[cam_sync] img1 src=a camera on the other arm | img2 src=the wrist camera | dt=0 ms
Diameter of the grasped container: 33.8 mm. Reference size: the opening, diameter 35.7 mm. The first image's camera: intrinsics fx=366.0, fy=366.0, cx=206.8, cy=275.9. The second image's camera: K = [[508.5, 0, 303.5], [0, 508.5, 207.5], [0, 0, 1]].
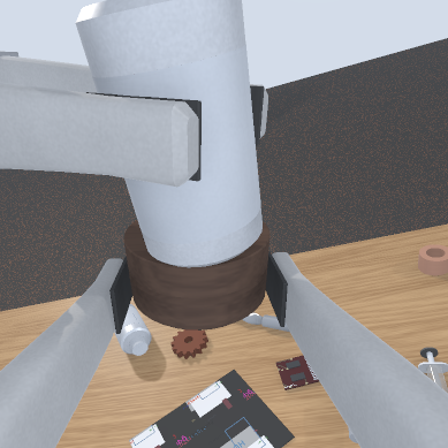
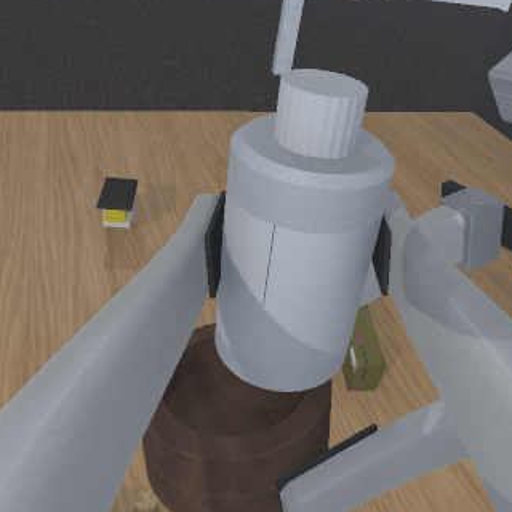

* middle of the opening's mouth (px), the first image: [196, 230]
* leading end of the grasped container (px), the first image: [204, 237]
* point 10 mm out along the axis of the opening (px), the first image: [195, 201]
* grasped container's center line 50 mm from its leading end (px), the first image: [163, 34]
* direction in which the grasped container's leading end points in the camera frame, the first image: [0.17, 0.79, 0.58]
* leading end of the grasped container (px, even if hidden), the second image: [280, 343]
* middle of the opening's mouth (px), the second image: [236, 377]
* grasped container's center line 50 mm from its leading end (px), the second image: [310, 170]
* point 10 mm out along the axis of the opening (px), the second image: [235, 344]
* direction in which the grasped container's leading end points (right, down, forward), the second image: [-0.15, 0.85, 0.50]
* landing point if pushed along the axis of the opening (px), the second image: [280, 355]
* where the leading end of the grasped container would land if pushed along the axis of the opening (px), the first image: [205, 249]
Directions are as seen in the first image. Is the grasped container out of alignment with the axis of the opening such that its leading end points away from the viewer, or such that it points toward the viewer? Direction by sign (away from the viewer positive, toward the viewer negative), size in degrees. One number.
3
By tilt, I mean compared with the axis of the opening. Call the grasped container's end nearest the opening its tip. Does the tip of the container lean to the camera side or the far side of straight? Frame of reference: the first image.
It leans to the far side, by 3°.
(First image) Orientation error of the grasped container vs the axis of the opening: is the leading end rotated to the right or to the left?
right
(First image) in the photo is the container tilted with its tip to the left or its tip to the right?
right
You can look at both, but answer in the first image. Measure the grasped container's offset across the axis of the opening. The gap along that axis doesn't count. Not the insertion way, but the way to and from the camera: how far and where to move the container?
13.2 mm farther from the camera
